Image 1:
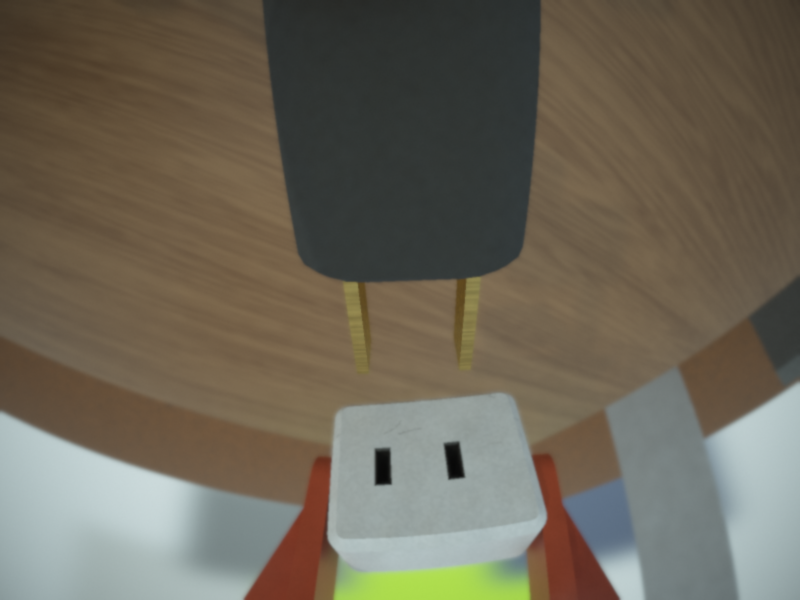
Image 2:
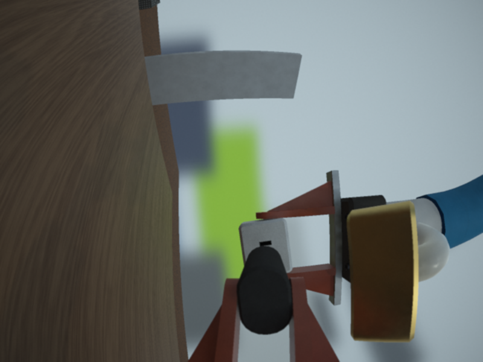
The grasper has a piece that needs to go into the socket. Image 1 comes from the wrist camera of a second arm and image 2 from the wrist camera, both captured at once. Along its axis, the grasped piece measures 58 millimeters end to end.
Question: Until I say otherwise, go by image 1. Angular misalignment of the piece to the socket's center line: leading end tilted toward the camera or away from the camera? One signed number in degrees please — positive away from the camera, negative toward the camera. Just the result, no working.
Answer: -1.4
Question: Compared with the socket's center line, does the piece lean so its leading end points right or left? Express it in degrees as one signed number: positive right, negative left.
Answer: -2.1
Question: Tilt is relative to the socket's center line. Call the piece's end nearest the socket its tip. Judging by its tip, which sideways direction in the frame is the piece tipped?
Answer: Left
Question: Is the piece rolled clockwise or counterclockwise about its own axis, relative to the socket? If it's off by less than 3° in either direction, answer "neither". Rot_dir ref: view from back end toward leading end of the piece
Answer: neither
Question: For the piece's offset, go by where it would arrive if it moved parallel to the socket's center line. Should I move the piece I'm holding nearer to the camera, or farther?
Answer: I should move it nearer.
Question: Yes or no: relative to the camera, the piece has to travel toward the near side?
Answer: Yes
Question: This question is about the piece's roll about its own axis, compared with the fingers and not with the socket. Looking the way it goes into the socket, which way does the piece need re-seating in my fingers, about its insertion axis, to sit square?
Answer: Clockwise
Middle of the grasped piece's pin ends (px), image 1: (413, 357)
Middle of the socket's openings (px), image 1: (418, 463)
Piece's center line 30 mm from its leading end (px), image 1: (406, 115)
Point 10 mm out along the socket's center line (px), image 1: (416, 434)
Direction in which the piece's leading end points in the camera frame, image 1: [0.04, 0.81, 0.59]
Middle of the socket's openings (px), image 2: (266, 253)
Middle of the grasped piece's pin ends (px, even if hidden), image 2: (264, 262)
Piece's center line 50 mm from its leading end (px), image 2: (264, 294)
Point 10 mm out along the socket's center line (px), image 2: (267, 256)
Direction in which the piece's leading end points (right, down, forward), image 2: [0.10, 0.13, 0.99]
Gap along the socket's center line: 0.0257 m
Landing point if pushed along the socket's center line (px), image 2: (263, 252)
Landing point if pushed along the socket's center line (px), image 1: (420, 454)
